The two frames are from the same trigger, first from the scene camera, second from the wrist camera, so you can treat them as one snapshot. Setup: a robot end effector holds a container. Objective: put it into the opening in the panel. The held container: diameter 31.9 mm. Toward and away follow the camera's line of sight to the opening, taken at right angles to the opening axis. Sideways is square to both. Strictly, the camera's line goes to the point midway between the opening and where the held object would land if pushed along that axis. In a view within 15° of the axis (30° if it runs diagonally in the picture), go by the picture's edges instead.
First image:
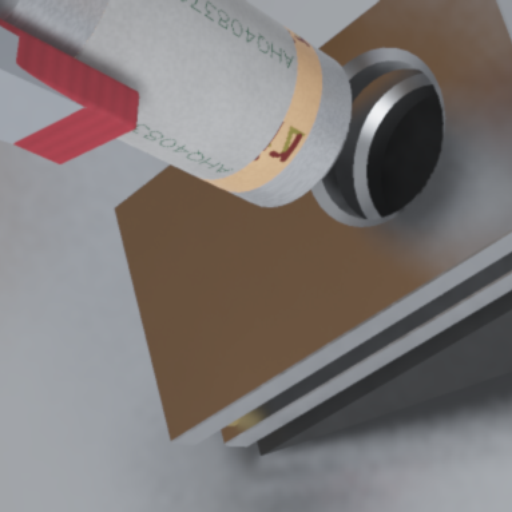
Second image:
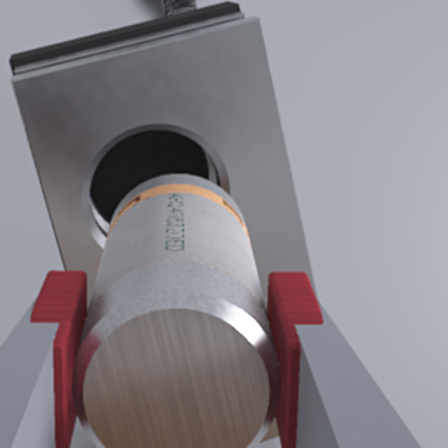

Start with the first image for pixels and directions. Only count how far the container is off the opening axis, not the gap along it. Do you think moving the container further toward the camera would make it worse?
No
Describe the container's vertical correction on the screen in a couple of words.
Move it up
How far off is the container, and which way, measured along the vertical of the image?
5 mm toward the bottom
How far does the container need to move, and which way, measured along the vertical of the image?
5 mm toward the top
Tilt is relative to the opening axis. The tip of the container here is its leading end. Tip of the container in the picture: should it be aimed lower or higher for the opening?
higher
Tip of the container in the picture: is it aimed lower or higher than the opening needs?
lower
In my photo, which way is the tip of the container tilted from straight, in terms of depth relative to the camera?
Toward the camera
